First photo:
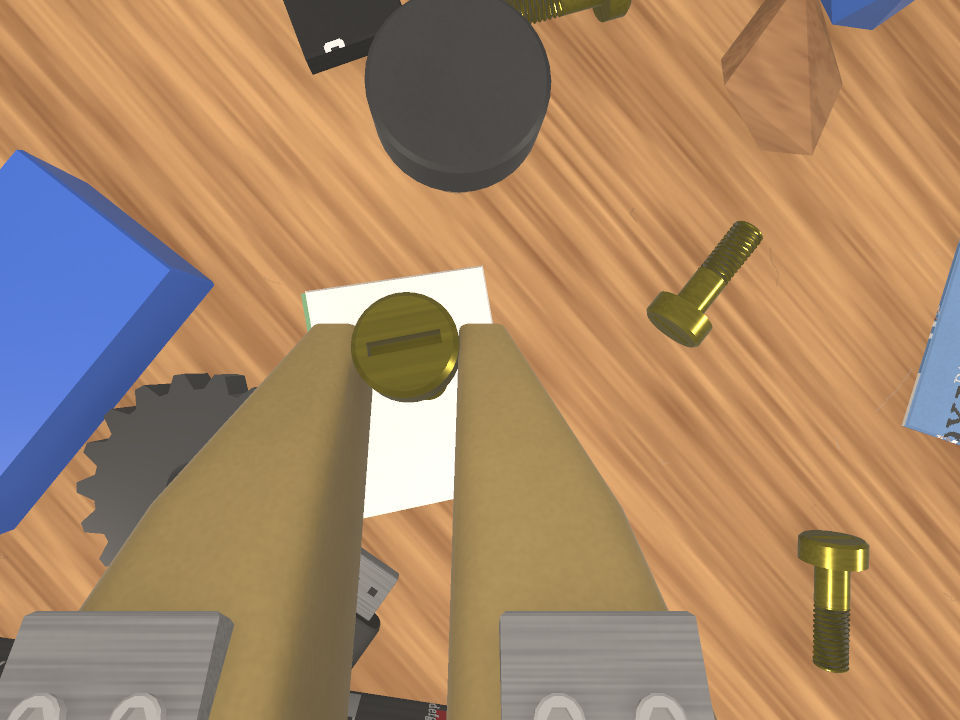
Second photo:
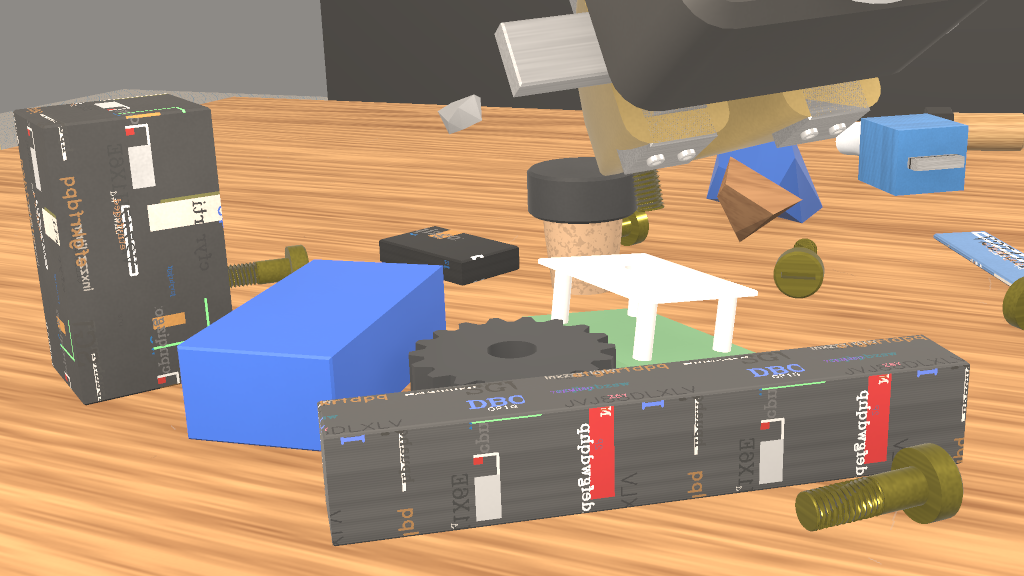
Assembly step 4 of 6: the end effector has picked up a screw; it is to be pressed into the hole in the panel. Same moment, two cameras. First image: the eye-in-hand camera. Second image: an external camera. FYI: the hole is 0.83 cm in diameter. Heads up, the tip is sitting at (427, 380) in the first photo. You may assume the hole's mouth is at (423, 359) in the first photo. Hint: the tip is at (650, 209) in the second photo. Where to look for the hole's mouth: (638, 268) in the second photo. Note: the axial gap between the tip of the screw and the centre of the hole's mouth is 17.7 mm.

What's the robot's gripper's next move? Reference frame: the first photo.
Swing the screw's rear end 11 deg right and 9 deg down in the image, pivoting on its tip. Move the screw 0.7 mm right and 4.5 mm up in the image. Then push it straight in.
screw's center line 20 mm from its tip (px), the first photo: (414, 358)
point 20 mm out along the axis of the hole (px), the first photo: (432, 355)
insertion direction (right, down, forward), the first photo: [-0.18, 0.03, 0.98]
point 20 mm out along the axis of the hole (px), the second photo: (646, 198)
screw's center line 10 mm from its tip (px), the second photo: (645, 173)
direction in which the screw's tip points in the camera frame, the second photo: [0.17, 0.97, 0.15]
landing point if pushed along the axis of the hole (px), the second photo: (644, 272)
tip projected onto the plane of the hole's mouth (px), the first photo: (420, 380)
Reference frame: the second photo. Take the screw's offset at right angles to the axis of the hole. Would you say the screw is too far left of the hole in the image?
No
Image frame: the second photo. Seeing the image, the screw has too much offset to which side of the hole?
The right
